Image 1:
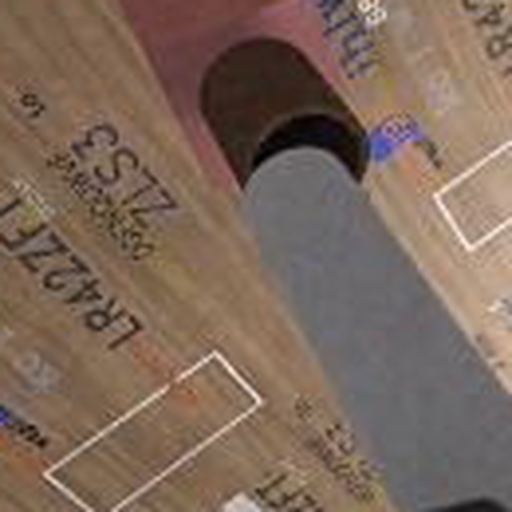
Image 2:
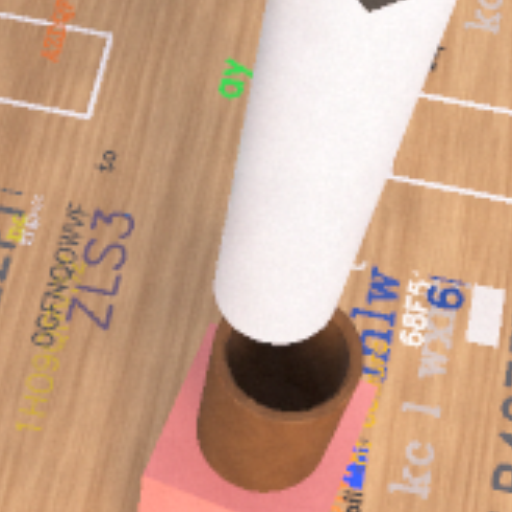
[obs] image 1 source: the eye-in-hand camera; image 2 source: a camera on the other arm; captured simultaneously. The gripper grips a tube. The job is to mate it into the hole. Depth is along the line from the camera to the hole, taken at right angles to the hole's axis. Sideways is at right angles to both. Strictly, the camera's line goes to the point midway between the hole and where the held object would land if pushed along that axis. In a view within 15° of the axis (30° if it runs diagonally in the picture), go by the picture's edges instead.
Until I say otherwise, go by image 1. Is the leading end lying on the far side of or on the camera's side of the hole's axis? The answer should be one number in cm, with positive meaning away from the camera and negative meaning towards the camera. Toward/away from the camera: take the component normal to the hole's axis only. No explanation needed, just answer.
-0.35
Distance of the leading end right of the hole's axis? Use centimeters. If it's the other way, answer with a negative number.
-0.43
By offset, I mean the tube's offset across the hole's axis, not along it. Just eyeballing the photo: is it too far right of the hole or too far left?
It's too far left.
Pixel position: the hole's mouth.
(307, 164)
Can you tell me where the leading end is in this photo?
(296, 197)
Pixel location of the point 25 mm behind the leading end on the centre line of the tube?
(350, 284)
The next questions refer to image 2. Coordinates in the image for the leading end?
(276, 287)
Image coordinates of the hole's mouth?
(288, 352)
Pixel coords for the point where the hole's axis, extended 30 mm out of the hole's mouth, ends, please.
(324, 246)
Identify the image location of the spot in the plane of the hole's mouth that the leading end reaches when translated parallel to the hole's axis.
(265, 325)
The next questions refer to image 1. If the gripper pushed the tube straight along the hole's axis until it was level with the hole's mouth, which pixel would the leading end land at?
(275, 163)
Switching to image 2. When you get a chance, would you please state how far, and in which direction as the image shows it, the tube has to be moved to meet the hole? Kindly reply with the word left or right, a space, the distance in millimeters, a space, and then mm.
right 4.4 mm
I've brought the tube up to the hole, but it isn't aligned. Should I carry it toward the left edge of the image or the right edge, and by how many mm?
The right edge, 4.4 mm
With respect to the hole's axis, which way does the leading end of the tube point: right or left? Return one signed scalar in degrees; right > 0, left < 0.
0
